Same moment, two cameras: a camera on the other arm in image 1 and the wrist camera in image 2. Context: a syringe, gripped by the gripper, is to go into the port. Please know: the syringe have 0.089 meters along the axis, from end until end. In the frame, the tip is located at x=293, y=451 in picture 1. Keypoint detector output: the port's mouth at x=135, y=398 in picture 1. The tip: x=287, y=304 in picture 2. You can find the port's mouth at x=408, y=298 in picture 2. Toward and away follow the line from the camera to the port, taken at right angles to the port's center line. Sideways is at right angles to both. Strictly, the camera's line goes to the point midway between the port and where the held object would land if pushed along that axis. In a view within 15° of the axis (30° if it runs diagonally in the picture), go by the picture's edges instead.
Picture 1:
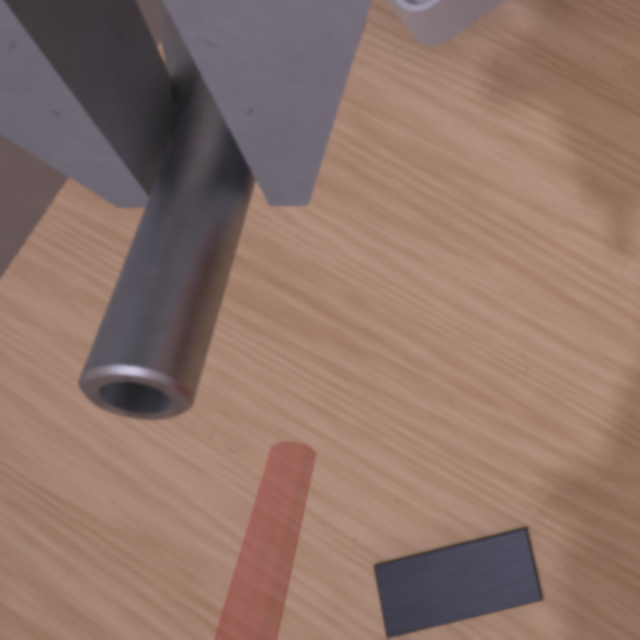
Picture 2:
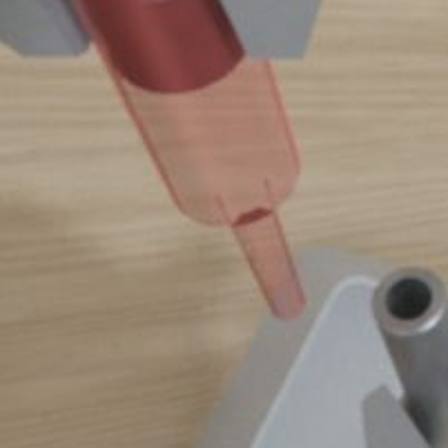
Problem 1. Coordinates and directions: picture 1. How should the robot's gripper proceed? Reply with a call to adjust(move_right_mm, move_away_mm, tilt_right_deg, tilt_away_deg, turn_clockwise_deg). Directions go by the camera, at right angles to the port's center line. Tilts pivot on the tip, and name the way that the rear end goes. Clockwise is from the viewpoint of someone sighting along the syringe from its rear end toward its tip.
adjust(-11.2, -1.4, 3, 1, 0)
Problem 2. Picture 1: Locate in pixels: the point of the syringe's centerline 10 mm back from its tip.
x=258, y=591
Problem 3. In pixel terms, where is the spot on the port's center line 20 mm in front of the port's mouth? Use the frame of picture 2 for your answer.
x=373, y=194
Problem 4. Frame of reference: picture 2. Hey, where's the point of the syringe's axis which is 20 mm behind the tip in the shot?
x=245, y=198
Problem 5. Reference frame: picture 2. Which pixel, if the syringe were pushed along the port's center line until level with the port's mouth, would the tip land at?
x=291, y=311
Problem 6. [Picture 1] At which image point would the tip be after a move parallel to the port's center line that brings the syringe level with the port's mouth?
x=297, y=432
